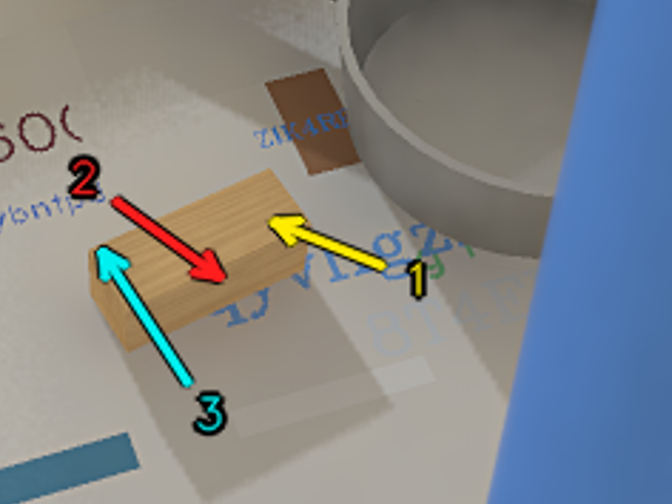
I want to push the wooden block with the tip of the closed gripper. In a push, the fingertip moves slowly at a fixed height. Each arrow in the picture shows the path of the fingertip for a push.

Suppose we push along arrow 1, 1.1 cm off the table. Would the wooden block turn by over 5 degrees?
Yes

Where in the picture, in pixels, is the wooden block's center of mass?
[199, 259]

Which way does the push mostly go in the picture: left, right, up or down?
left
